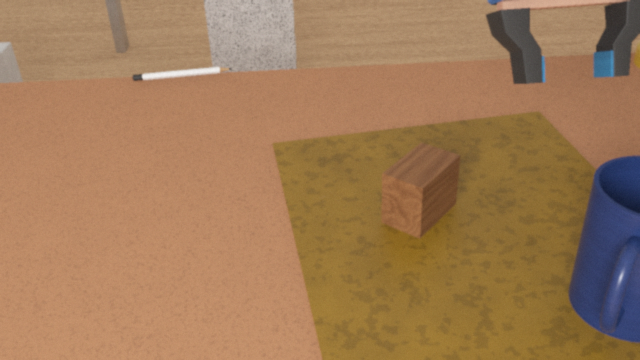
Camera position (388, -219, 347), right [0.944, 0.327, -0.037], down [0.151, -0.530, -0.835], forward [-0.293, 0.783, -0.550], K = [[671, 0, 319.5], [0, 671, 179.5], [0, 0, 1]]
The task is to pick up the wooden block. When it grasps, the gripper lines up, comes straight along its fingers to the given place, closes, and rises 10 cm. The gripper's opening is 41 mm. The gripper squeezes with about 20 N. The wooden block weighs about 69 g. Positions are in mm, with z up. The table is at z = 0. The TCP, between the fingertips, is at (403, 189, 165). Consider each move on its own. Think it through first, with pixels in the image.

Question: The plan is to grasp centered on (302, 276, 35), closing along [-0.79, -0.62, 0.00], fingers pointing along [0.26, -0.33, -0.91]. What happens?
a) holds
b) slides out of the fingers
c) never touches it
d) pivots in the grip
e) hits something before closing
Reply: Open fingertips: (403, 167) and (446, 158)
Their height above the table: 35 mm
Way in: a finger hits the wooden block at (405, 154).
Answer: e

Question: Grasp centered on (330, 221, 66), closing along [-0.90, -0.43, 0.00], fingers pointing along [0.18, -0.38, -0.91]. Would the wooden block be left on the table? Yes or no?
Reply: Open fingertips: (422, 173) and (475, 168)
Their height above the table: 66 mm
Way in: clear.
Between the pads: nothing. They close 12 mm short of it.
Answer: Yes
